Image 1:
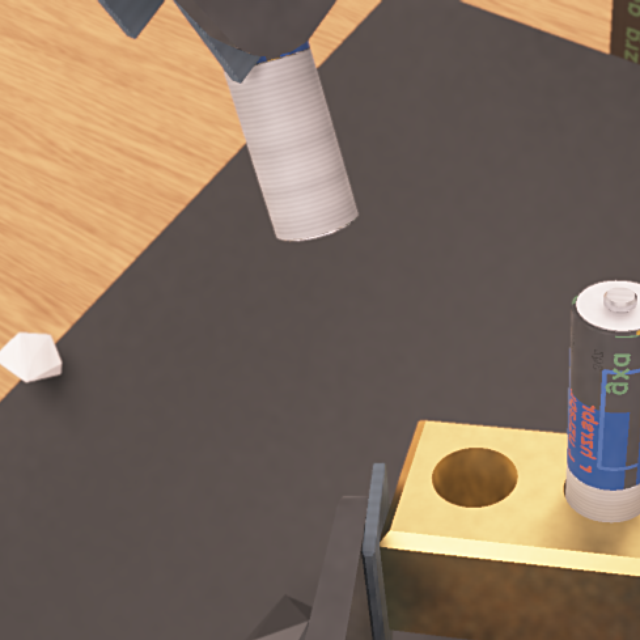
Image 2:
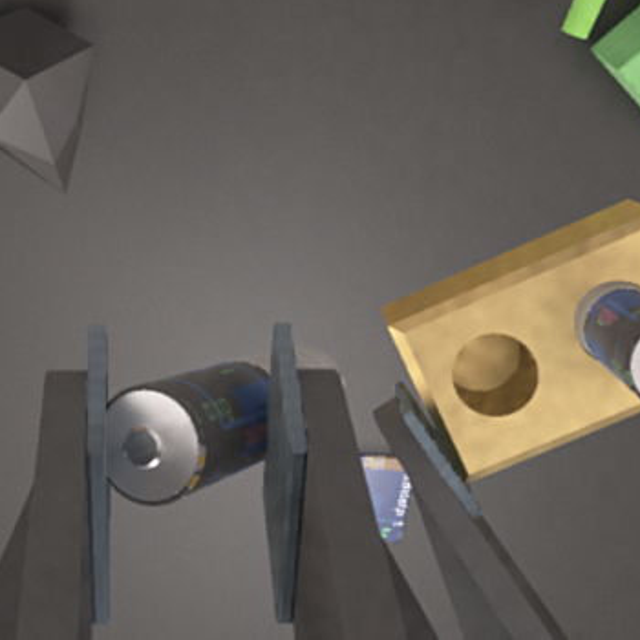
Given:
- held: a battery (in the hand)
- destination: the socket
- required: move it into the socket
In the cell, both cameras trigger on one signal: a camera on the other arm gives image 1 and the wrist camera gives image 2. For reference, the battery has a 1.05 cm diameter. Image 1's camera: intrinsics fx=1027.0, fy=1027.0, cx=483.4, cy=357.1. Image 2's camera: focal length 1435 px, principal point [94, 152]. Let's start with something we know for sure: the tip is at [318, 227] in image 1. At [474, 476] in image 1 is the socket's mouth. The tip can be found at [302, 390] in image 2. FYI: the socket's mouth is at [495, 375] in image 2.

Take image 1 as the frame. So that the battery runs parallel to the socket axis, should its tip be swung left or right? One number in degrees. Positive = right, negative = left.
-10

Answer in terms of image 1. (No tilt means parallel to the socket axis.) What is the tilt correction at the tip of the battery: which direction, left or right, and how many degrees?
Left, 10°
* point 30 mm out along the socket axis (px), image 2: [533, 431]

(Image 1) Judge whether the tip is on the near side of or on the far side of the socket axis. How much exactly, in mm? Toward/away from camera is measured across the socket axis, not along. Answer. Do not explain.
far side, 19.2 mm

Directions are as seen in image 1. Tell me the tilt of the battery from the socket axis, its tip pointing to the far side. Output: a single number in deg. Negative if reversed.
-16
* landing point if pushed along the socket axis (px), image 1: [341, 395]
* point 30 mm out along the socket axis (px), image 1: [466, 278]
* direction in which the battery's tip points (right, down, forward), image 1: [0.23, 0.90, 0.37]
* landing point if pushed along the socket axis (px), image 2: [300, 346]
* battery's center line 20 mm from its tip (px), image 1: [269, 66]

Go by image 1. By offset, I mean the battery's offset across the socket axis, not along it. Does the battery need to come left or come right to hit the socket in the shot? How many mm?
Right, 16.6 mm

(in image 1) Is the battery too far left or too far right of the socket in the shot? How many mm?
Left, 16.6 mm

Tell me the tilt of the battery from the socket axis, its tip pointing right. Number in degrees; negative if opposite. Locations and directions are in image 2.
18
